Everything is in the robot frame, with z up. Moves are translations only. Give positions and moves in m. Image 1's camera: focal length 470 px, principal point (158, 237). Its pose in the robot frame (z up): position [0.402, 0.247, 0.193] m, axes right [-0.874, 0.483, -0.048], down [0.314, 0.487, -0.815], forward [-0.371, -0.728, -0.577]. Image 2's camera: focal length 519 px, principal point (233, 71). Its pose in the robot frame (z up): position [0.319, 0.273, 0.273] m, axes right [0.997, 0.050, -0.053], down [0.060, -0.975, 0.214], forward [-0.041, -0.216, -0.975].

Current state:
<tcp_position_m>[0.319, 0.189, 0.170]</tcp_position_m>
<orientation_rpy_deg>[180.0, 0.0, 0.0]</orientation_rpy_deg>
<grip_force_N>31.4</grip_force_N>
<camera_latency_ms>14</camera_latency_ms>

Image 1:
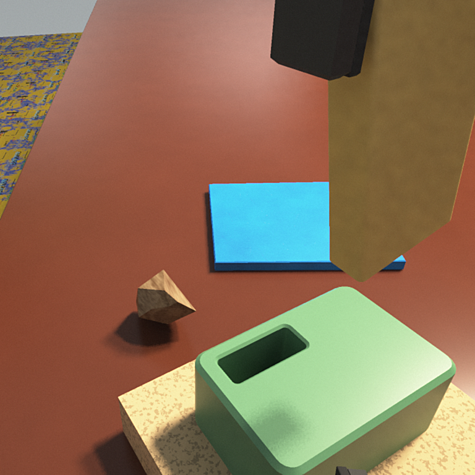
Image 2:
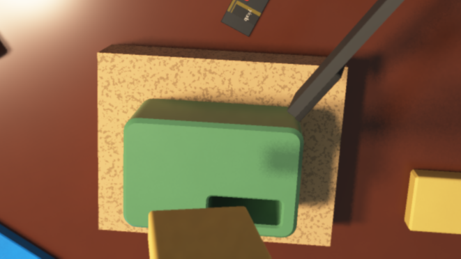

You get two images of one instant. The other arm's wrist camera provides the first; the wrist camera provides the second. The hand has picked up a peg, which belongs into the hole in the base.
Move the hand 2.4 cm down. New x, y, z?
[0.319, 0.189, 0.146]
